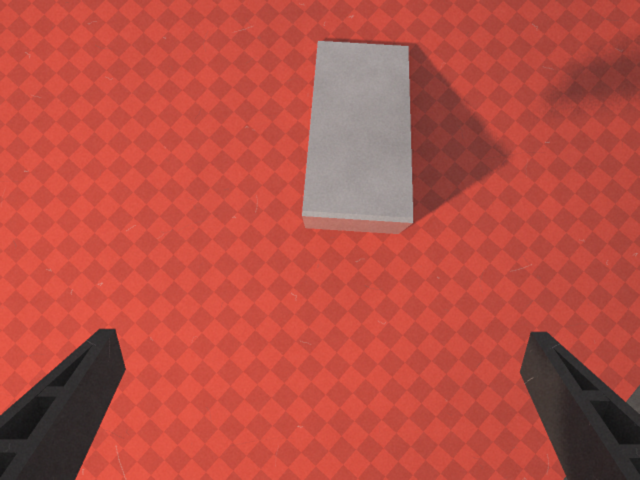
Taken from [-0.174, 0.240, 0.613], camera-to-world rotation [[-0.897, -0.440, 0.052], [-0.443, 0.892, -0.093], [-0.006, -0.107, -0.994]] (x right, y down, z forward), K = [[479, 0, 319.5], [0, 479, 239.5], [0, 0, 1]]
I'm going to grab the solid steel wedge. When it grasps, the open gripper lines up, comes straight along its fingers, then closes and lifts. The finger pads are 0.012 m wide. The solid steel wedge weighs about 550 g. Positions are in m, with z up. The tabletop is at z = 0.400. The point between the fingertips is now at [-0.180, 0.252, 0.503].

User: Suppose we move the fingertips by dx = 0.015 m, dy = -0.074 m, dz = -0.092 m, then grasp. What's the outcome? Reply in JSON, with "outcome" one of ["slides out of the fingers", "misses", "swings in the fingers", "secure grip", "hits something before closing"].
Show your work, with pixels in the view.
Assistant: Open fingertips: [261, 150] and [471, 151]
Their height above the table: 0.011 m
Way in: clear.
The fingers overlap it by 0.030 m from their tips.
Width at the pads: 0.041 m
Once gripped, the pads press on it head-on.
Weight: about 550 g
Center of mass: [357, 155]
The pads can hold that.
Answer: {"outcome": "secure grip"}

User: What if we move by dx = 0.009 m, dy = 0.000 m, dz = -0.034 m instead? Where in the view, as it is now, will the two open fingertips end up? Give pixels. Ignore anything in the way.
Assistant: [144, 322] and [449, 324]

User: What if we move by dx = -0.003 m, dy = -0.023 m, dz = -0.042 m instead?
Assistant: [219, 270] and [507, 272]

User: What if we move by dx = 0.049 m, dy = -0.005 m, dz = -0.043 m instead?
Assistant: [51, 249] and [335, 251]

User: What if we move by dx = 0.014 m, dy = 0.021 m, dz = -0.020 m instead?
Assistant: [68, 387] and [413, 390]

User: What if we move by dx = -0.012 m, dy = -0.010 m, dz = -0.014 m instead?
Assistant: [204, 326] and [562, 329]

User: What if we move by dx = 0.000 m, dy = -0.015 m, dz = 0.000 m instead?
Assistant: [152, 289] and [551, 292]

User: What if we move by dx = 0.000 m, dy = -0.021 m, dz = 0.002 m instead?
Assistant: [160, 267] and [565, 269]
